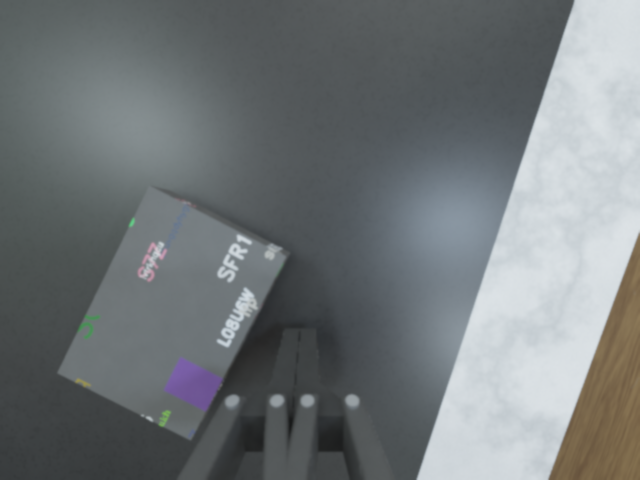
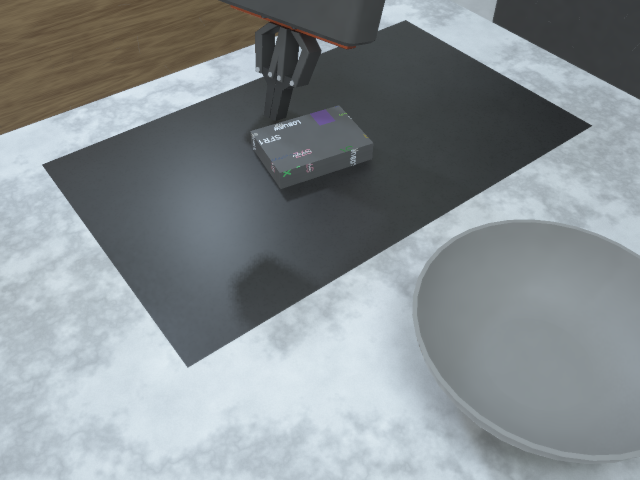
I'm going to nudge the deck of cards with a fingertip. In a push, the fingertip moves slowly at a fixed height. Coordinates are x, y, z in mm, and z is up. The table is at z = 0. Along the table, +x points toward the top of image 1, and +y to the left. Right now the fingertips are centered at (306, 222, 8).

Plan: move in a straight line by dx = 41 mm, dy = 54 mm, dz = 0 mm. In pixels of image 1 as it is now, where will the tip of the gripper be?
(185, 257)

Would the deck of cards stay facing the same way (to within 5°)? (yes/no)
no
